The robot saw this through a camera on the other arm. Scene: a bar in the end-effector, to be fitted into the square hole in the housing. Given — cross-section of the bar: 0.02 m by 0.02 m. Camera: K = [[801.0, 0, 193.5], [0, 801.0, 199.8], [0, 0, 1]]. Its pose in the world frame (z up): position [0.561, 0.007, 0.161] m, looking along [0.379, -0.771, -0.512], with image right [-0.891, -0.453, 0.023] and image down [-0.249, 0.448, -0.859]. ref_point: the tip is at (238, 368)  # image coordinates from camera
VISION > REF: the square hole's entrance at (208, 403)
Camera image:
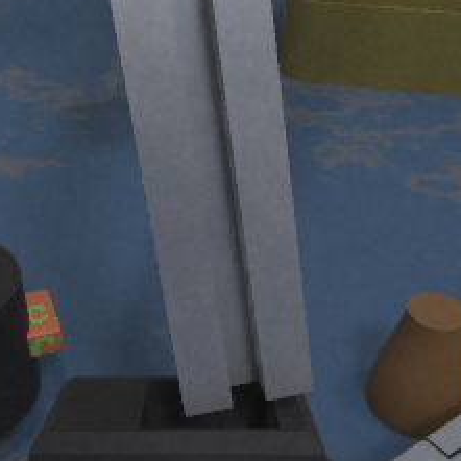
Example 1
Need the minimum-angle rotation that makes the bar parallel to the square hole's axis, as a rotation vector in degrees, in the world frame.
[17, 0, -4]
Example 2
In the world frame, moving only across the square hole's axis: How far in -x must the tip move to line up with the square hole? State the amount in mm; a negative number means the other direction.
-2.7
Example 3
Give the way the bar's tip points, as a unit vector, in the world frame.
[-0.22, 0.07, -0.97]
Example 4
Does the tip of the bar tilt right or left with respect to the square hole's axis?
right
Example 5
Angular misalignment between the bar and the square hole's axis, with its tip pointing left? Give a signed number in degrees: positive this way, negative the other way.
-7.7
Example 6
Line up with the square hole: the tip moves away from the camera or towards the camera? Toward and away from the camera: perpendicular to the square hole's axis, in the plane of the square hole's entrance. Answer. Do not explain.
towards
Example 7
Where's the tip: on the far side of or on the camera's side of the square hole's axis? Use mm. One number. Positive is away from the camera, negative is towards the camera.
4.4
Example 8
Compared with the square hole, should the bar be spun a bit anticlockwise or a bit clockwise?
clockwise
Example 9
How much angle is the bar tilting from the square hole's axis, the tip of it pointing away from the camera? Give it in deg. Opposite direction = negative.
15.3
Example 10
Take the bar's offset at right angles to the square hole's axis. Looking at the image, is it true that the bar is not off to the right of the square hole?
No
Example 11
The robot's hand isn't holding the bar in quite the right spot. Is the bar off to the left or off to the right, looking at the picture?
It's off to the right.
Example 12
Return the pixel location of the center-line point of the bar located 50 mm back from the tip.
(194, 69)
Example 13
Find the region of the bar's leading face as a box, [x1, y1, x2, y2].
[172, 327, 313, 417]
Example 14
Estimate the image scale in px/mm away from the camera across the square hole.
2.3
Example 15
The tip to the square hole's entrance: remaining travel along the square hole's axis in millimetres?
4.2 mm
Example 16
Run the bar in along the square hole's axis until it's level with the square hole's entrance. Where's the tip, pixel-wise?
(238, 393)
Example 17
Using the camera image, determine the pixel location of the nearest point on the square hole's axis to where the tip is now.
(208, 377)
